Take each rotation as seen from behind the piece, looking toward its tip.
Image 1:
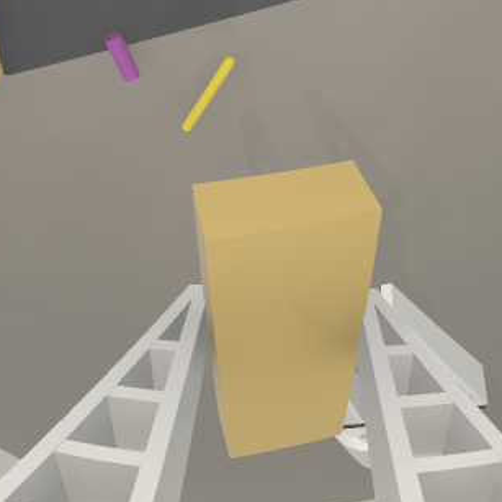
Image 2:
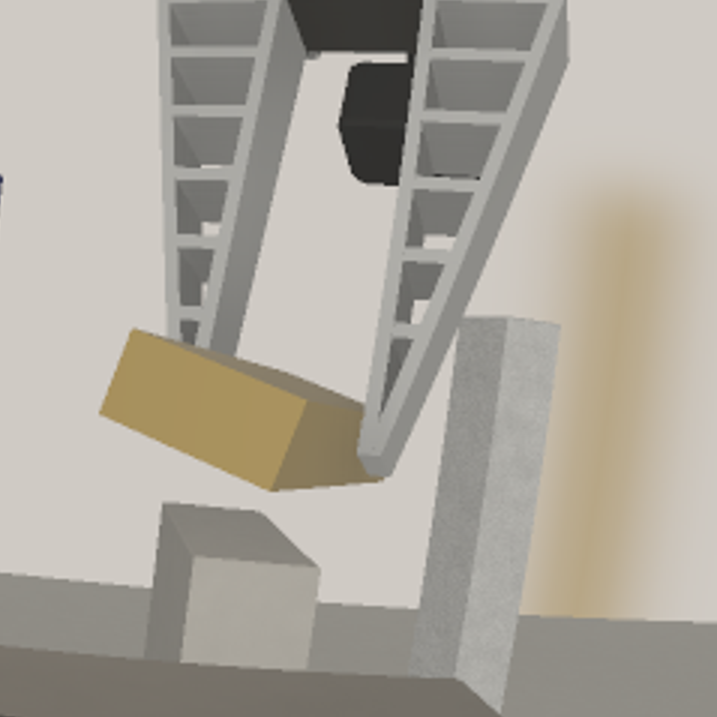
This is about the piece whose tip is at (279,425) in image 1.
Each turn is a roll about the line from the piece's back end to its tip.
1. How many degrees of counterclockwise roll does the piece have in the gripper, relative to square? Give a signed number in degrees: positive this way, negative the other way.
16.1
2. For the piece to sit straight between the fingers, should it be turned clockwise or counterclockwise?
clockwise
